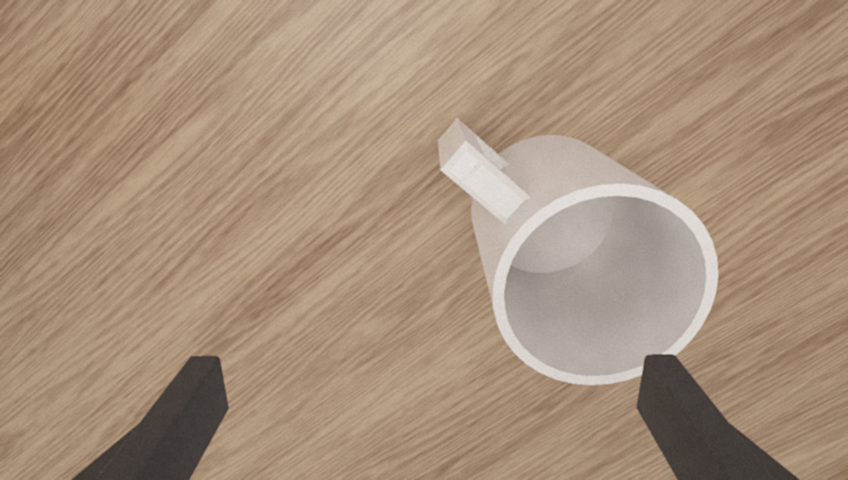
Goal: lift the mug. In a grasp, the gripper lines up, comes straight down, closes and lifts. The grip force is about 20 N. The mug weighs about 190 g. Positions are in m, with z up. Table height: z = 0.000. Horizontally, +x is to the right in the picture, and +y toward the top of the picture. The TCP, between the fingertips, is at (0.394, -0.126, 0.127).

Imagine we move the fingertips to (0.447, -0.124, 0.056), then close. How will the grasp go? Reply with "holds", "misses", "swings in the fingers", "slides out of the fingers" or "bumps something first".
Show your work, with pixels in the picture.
Open fingertips: (434, 263) and (708, 262)
Their height above the table: 0.056 m
Way in: clear.
The fingers overlap it by 0.033 m from their tips.
Width at the pads: 0.069 m
Once gripped, the pads press on it head-on.
Weight: about 190 g
Center of mass: (553, 227), 0.009 m horizontally from the middle of where it's gripped
The pads can hold that.
Answer: holds

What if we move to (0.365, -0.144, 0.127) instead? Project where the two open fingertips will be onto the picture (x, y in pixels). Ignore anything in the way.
(122, 440) and (515, 439)

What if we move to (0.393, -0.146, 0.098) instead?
(264, 377) and (590, 376)

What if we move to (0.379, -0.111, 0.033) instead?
(268, 211) and (519, 209)

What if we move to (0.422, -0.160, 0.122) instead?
(347, 474) and (715, 474)

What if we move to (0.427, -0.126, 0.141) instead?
(345, 423) and (811, 422)

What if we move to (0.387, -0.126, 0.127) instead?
(197, 383) and (611, 382)

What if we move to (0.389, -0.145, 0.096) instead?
(253, 371) and (576, 370)

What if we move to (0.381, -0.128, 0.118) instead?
(187, 367) and (573, 366)
